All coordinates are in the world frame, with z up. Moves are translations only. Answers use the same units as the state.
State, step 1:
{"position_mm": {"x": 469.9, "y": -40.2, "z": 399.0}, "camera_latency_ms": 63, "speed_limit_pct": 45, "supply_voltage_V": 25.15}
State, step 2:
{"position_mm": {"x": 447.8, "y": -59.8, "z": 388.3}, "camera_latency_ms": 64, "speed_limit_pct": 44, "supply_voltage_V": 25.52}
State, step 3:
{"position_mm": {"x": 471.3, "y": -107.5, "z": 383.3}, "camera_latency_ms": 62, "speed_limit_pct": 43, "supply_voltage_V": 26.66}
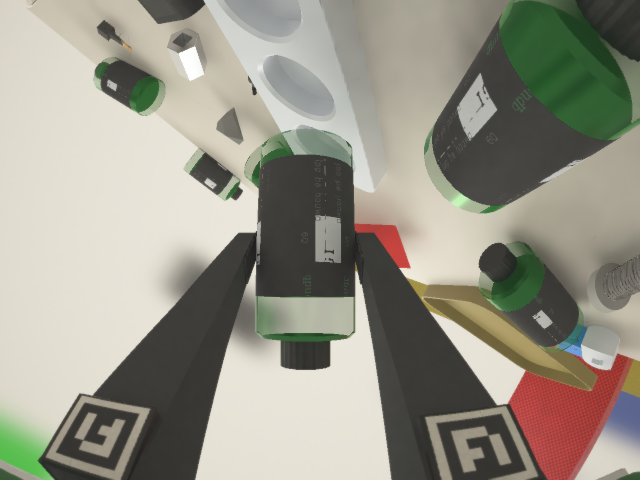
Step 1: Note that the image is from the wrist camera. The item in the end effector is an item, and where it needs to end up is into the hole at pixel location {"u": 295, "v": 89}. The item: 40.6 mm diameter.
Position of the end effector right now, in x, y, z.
{"x": 471.3, "y": -107.5, "z": 383.3}
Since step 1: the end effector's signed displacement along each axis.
{"x": 1.4, "y": -67.3, "z": -15.7}
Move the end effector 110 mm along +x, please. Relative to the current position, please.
{"x": 110.0, "y": 0.0, "z": 0.0}
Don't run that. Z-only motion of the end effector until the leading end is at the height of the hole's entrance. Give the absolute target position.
{"x": 471.3, "y": -107.5, "z": 359.6}
